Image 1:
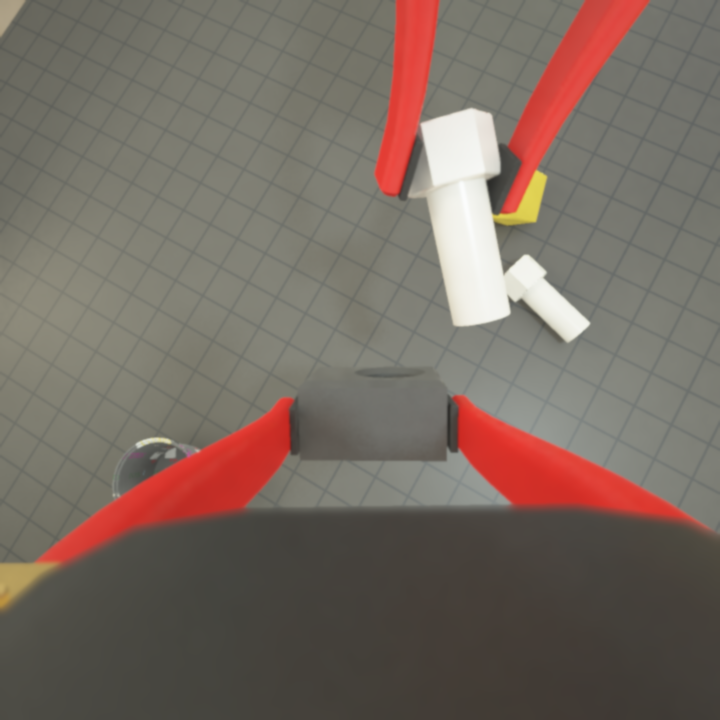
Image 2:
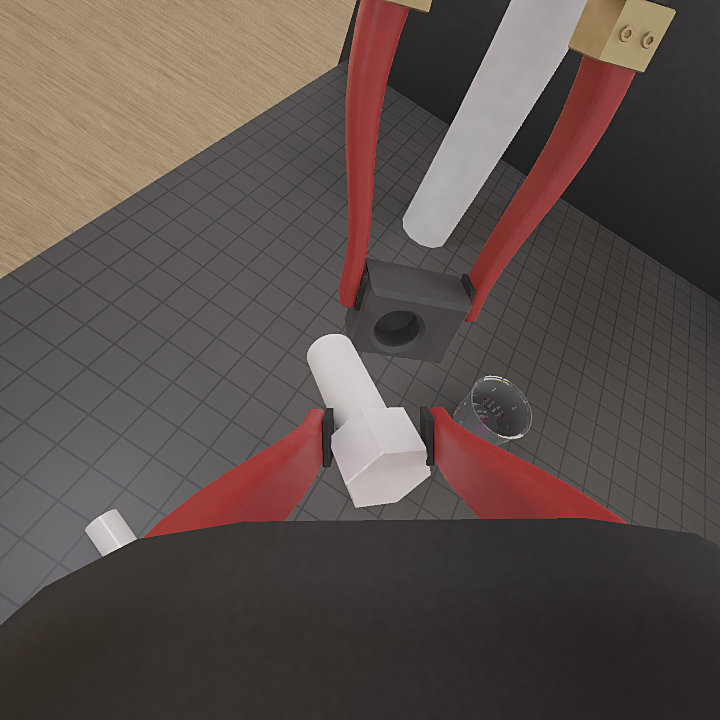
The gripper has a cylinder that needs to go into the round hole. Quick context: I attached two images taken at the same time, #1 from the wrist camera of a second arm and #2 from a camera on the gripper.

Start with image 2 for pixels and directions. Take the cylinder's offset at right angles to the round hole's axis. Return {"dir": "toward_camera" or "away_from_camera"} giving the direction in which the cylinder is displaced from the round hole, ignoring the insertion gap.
{"dir": "toward_camera"}
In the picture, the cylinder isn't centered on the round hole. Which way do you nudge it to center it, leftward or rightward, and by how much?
Rightward, 29 mm
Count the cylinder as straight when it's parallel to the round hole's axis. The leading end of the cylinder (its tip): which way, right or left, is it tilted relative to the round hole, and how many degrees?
Left, 14°
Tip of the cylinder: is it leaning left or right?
Left.
